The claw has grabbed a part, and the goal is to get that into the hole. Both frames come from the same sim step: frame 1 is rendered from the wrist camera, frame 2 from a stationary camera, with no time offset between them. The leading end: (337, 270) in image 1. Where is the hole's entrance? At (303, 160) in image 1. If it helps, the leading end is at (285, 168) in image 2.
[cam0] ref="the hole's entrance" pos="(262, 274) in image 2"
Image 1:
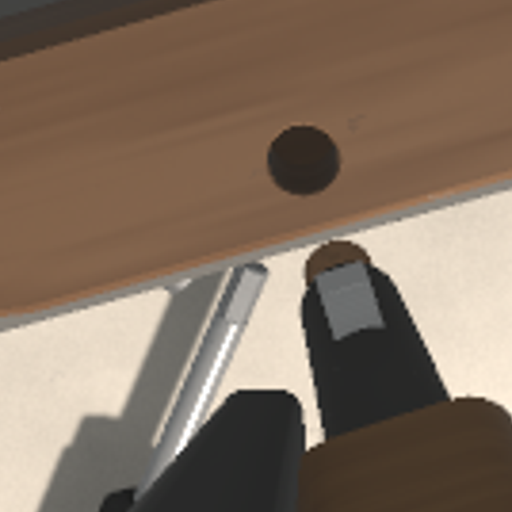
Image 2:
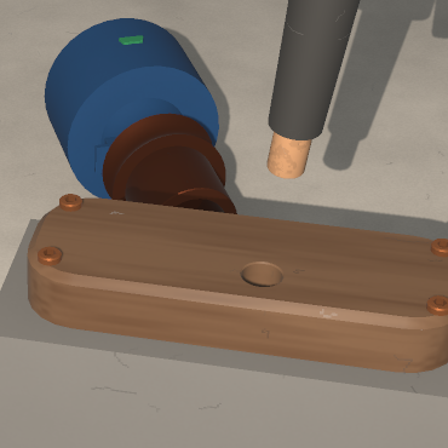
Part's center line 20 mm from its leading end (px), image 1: (368, 360)
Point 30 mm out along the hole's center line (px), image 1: (308, 271)
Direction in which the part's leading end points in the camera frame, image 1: [-0.18, -0.48, 0.86]
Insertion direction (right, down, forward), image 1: [-0.08, -0.49, 0.87]
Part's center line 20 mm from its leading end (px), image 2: (308, 68)
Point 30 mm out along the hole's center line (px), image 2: (277, 134)
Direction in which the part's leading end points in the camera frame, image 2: [-0.09, 0.71, 0.69]
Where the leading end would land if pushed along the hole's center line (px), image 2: (272, 284)
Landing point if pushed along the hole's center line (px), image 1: (330, 178)

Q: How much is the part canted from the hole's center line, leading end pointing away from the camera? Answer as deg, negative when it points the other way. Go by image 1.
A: 0

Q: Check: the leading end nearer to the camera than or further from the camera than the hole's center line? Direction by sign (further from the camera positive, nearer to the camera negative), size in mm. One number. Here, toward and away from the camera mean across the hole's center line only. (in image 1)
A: 2.3

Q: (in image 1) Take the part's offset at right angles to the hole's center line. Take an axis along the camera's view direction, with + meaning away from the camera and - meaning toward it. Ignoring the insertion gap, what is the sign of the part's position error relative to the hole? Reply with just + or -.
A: +

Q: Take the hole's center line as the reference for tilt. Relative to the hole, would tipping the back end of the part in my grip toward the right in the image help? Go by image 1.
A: No

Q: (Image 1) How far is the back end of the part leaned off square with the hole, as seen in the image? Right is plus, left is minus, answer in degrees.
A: 6°

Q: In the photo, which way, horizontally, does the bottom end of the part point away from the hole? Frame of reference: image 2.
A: Left

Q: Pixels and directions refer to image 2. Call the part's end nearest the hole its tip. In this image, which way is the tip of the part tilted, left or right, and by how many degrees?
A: Left, 5 degrees

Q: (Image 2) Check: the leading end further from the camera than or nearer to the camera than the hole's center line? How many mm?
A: 3.0 mm nearer
